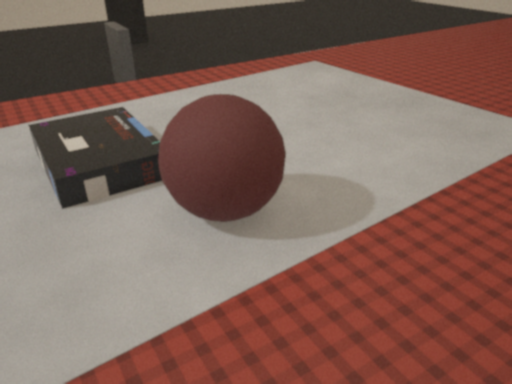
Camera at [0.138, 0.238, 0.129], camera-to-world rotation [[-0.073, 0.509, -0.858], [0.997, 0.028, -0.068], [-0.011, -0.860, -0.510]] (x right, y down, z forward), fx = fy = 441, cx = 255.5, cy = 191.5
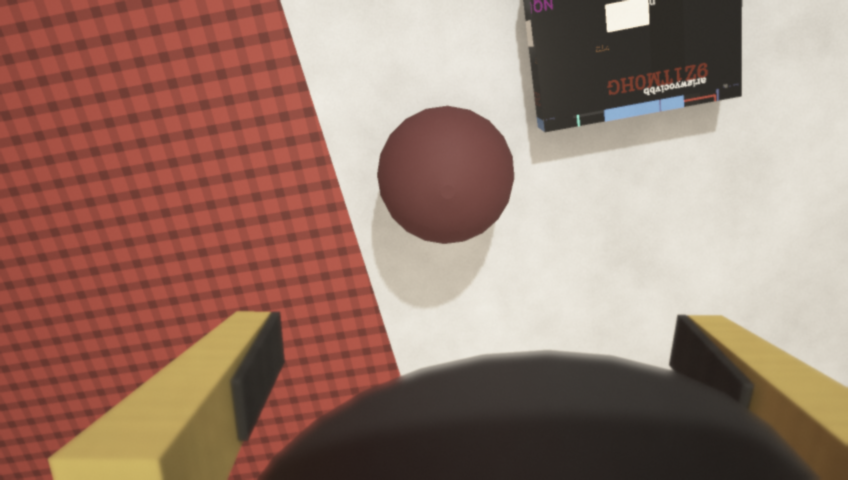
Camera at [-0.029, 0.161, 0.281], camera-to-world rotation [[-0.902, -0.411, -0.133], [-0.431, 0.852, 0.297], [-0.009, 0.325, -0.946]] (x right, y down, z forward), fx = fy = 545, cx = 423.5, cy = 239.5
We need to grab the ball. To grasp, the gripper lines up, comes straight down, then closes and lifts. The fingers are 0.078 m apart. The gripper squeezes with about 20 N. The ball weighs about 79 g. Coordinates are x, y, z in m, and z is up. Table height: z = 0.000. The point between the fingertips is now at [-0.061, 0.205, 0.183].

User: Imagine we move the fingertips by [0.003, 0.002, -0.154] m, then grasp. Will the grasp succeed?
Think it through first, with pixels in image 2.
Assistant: Open fingertips: [359, 175] and [525, 176]
Their height above the table: 0.029 m
Way in: clear.
The fingers overlap it by 0.034 m from their tips.
Width at the pads: 0.063 m
Once gripped, the pads press on it head-on.
Weight: about 79 g
Center of mass: [445, 175], 0.001 m horizontally from the middle of where it's gripped
The pads can hold that.
Answer: Yes.

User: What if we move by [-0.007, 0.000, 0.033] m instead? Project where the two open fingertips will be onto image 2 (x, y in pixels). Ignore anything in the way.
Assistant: [272, 469] and [811, 474]

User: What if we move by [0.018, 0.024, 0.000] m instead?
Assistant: [164, 394] and [536, 397]

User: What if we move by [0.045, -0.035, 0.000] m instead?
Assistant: [106, 72] and [562, 73]

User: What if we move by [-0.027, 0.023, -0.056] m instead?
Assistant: [383, 341] and [629, 343]

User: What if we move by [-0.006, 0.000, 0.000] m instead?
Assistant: [311, 348] and [697, 351]

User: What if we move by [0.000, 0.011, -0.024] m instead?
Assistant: [291, 325] and [606, 328]

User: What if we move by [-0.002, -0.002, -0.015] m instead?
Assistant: [309, 302] and [655, 304]
